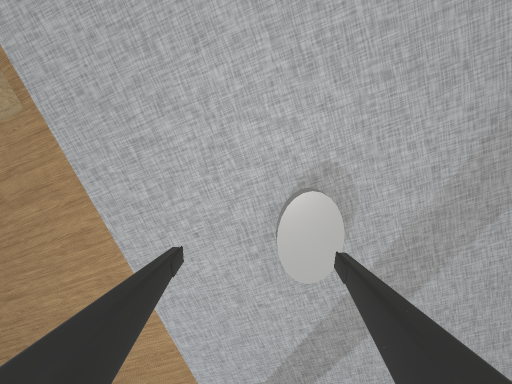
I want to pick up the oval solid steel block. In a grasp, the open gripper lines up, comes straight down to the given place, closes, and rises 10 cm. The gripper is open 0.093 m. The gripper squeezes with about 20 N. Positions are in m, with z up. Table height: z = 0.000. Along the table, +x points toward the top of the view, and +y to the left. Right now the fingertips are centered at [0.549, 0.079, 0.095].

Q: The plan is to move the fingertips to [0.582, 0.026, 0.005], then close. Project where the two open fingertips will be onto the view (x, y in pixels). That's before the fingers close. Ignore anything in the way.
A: [266, 176] and [358, 178]

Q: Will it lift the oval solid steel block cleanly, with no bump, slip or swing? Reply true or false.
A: false

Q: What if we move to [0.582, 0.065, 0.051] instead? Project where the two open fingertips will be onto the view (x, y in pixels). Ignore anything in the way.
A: [219, 186] and [336, 189]

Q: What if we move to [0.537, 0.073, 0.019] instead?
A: [219, 222] and [311, 224]

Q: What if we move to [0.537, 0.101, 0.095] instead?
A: [151, 270] and [297, 275]

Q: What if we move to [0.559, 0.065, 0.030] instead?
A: [225, 204] and [325, 207]
